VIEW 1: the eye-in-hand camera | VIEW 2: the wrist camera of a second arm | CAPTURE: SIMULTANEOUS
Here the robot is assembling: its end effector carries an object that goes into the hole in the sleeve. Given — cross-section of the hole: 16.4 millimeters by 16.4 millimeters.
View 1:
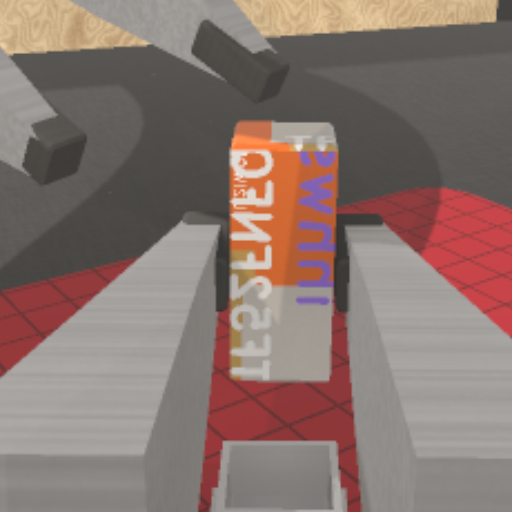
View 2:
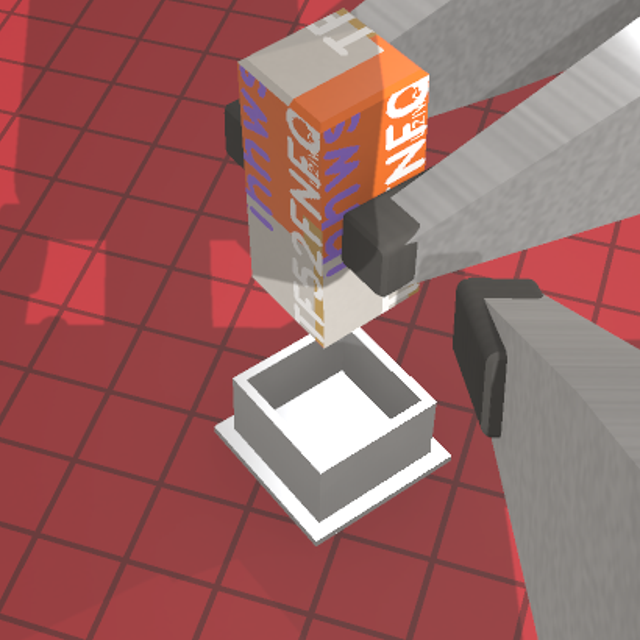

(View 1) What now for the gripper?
It's lined up and straight, so push it straight in.
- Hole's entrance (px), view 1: (279, 475)
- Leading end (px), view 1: (280, 360)
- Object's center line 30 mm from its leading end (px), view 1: (283, 169)
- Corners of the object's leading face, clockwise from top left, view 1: (239, 340), (321, 341), (324, 382), (235, 380)
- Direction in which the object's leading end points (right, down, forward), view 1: [-0.02, 0.95, 0.31]
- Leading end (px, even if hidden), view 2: (334, 287)
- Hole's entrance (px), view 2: (333, 390)
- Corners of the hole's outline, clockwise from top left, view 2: (246, 379), (343, 323), (422, 400), (322, 461)
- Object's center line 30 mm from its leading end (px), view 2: (332, 102)
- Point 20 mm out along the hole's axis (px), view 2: (337, 287)
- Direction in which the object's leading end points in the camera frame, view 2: [0.06, 0.68, 0.73]
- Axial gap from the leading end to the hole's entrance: 20 mm
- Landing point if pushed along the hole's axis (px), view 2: (330, 392)
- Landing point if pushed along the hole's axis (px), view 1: (279, 473)

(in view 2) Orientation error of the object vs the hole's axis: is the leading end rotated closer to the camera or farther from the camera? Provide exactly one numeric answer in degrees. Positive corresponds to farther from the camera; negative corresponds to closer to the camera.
+0.9
